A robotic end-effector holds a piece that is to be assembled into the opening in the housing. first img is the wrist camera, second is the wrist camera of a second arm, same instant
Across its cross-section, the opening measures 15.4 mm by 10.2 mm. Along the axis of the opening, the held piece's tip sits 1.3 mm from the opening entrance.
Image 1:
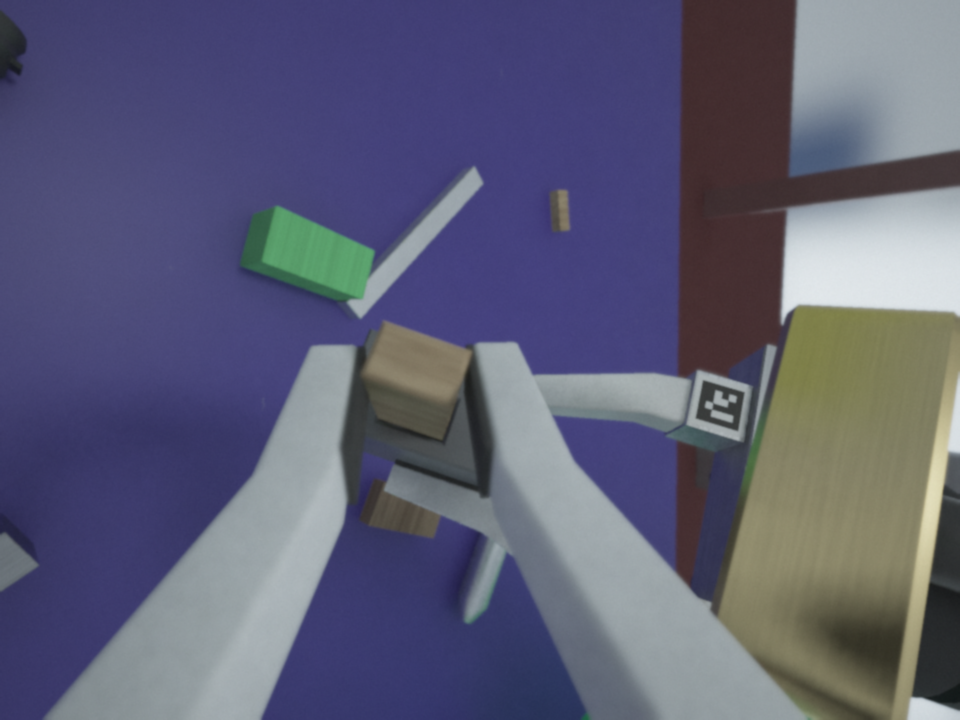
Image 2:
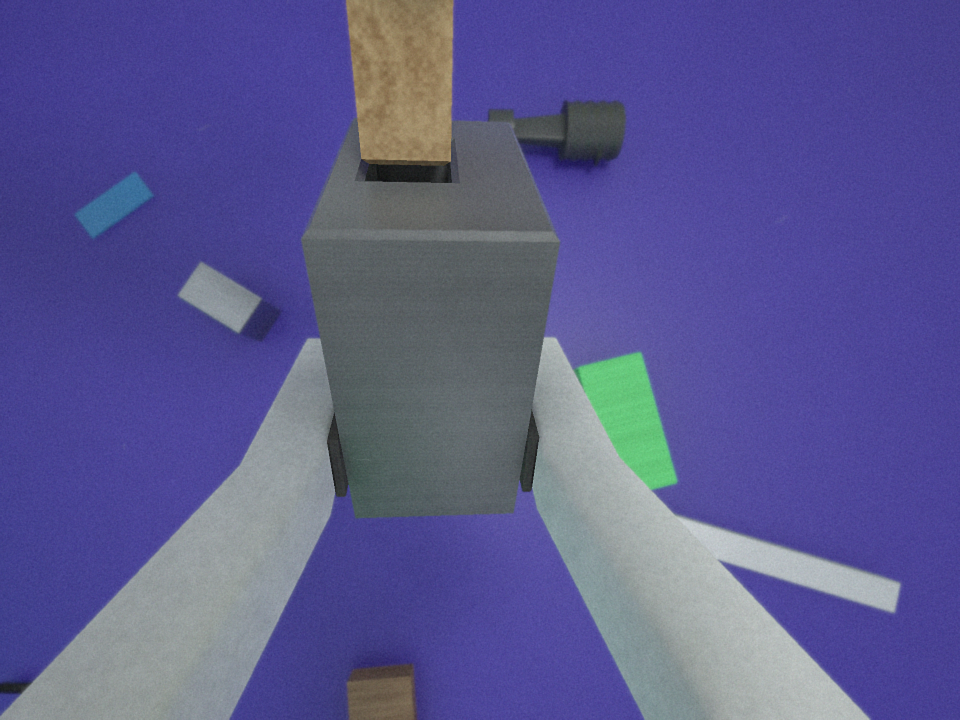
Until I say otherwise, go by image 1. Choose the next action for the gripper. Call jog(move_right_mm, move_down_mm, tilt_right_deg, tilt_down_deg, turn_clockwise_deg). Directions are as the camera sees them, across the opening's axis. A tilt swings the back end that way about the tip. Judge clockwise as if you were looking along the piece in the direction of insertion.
jog(0.0, -0.1, 0, 0, 0)

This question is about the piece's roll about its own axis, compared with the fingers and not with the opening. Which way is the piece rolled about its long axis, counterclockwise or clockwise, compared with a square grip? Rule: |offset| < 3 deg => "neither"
clockwise
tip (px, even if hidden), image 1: (417, 409)
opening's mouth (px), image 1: (417, 410)
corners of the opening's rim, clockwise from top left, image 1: (394, 379), (456, 400), (442, 442), (378, 419)
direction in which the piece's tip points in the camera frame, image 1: [-0.10, 0.27, 0.96]
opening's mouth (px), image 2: (409, 156)
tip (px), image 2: (408, 145)
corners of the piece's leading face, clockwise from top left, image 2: (379, 128), (441, 130), (443, 165), (369, 164)
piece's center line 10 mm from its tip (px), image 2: (405, 51)
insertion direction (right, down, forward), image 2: [-0.04, 0.76, 0.65]
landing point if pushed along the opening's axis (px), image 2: (409, 156)
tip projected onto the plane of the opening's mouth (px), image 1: (417, 410)
